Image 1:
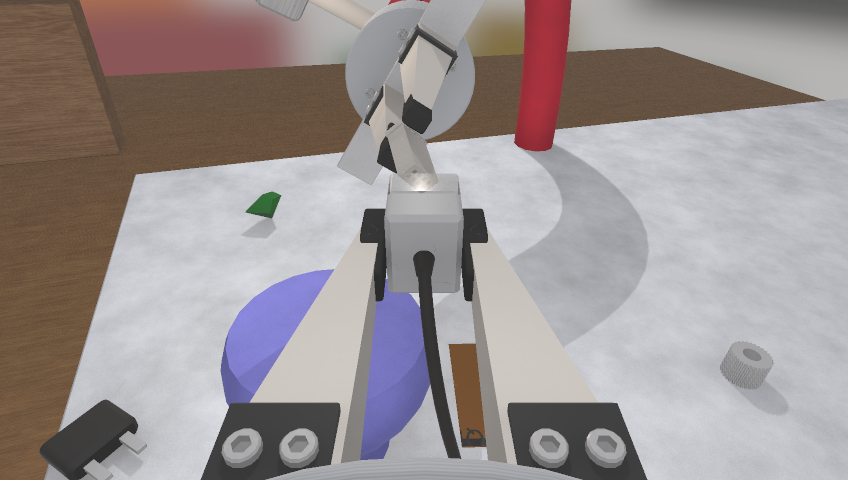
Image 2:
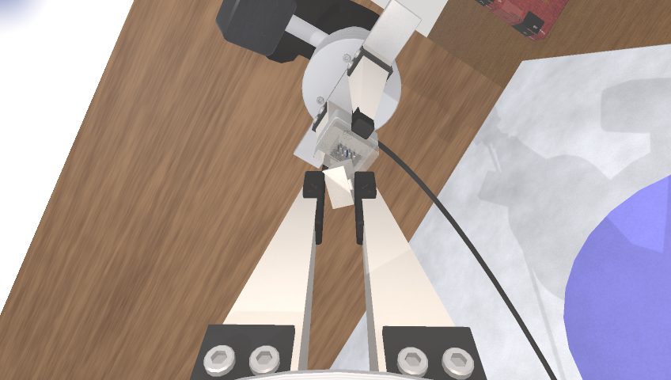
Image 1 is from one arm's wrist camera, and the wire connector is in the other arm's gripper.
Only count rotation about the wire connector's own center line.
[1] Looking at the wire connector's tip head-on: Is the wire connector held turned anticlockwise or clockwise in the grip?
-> clockwise
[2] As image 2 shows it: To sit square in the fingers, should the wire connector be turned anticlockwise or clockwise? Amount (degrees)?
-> clockwise, 16°
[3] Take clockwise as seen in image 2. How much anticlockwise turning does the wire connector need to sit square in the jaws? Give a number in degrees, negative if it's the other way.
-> -16
